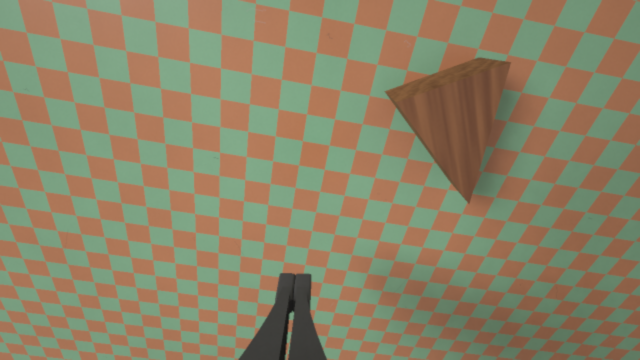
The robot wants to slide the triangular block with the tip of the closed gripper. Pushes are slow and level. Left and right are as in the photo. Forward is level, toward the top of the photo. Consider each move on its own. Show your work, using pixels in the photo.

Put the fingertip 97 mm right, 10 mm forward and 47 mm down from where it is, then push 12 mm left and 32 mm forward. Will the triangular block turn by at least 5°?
Center of mass: (447, 121)
Path: (454, 211) to (446, 165)
Looking along the push, its line passes 1 mm left of the center of mass.
That leaves almost no lever to turn it.
Answer: No.

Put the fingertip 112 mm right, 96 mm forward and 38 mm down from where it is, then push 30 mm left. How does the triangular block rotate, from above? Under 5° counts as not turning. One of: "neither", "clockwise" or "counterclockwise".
Center of mass: (447, 121)
Path: (536, 66) to (470, 65)
Looking along the push, its line passes 26 mm right of the center of mass.
Pushing on the right turns it counterclockwise.
Answer: counterclockwise

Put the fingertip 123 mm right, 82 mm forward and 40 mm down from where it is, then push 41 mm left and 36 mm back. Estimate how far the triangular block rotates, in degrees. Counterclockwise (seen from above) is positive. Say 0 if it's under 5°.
Center of mass: (447, 121)
Path: (546, 96) to (448, 163)
Looking along the push, its line passes 22 mm left of the center of mass.
Pushing on the left turns it clockwise.
Answer: -28

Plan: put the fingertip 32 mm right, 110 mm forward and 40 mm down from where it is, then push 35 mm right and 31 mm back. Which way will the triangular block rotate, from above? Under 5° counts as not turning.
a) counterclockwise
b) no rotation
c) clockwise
Center of mass: (447, 121)
Path: (365, 32) to (431, 103)
The line of the push goes through the center of mass.
That leaves almost no lever to turn it.
Answer: b
